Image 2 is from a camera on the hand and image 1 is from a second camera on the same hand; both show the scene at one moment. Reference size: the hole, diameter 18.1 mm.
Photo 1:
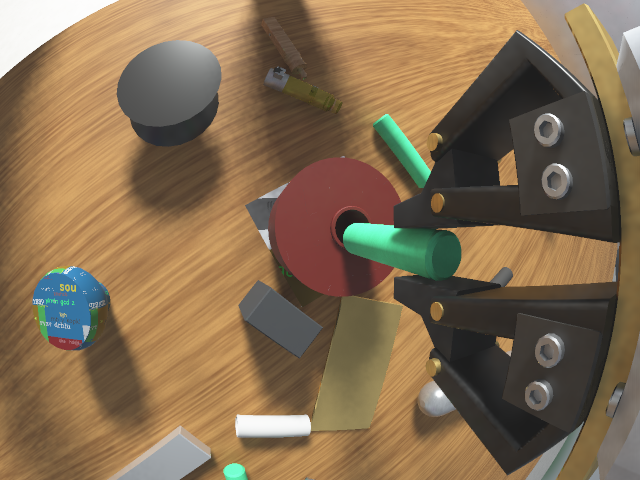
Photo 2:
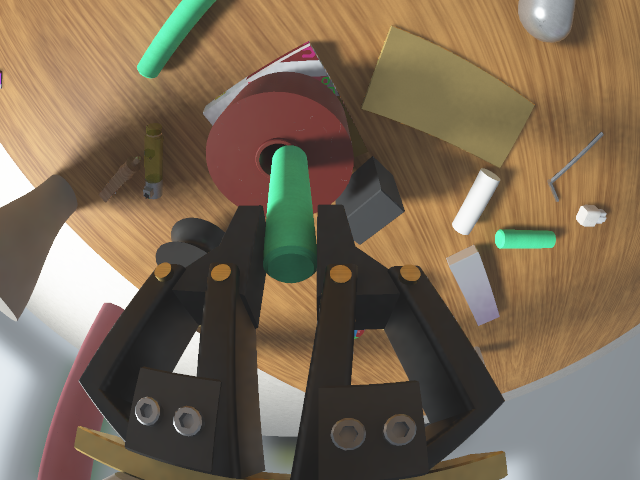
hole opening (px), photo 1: [352, 228]
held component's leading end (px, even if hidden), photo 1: [356, 238]
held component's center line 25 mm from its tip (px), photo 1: [383, 243]
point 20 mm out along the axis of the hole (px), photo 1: [371, 226]
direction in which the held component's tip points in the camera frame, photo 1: [-0.31, -0.09, 0.95]
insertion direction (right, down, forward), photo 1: [-0.26, 0.00, 0.96]
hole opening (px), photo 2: [279, 161]
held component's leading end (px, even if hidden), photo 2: [289, 159]
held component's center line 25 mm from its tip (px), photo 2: [289, 190]
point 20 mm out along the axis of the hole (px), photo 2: [273, 187]
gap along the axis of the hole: 0.0008 m
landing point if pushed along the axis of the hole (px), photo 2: [289, 158]
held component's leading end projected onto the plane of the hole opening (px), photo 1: [355, 238]

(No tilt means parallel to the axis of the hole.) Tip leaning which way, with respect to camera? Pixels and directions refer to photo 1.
Toward the camera.

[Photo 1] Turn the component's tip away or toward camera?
away

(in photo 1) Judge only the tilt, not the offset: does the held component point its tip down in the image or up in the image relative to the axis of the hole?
up

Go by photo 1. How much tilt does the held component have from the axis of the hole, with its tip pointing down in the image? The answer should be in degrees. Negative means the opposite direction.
-5

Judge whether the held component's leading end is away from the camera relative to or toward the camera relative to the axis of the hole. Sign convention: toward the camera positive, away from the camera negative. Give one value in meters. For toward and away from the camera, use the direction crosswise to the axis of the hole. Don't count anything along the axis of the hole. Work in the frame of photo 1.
-0.0011

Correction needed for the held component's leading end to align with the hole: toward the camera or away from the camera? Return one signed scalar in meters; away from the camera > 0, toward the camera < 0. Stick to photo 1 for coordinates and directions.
-0.0011

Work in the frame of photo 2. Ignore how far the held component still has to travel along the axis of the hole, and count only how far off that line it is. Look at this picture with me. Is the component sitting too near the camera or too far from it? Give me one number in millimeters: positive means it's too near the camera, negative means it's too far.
+2.5 mm

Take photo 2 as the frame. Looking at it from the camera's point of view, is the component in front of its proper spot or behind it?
front

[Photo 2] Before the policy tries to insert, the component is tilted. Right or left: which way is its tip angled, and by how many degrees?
Left, 4 degrees
